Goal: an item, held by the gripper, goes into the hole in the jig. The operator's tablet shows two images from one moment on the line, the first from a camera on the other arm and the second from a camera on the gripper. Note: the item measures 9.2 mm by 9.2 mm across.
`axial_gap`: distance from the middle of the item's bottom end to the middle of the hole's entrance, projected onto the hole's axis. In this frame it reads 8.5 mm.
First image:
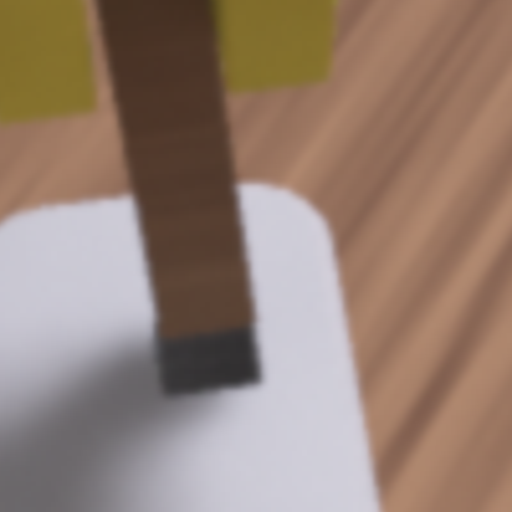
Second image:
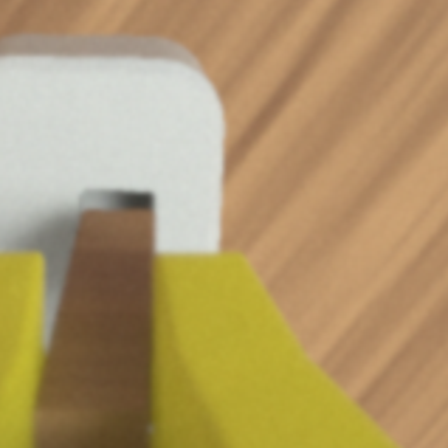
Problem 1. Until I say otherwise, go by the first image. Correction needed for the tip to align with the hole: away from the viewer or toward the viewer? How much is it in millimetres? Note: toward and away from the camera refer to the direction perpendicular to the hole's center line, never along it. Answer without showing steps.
0 mm
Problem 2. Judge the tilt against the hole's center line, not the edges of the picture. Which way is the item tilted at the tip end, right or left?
Right
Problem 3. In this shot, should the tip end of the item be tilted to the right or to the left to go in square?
It should be tilted to the left.
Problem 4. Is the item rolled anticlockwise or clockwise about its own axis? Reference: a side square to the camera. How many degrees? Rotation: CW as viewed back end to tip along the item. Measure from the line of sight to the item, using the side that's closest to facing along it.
0°
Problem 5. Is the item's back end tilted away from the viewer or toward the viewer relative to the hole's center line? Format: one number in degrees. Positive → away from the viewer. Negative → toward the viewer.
0
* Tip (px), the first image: (202, 293)
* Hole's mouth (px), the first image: (207, 350)
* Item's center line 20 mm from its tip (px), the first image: (178, 148)
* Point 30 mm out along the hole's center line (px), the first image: (187, 135)
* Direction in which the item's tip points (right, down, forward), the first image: [0.13, 0.61, 0.78]
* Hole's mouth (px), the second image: (116, 226)
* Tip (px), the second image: (118, 245)
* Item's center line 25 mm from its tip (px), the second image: (110, 310)
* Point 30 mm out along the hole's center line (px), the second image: (120, 300)
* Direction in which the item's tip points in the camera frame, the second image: [0.05, -0.28, 0.96]
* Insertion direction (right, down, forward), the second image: [0.00, -0.28, 0.96]
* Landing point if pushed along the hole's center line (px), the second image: (117, 227)
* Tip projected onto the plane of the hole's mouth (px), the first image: (207, 350)
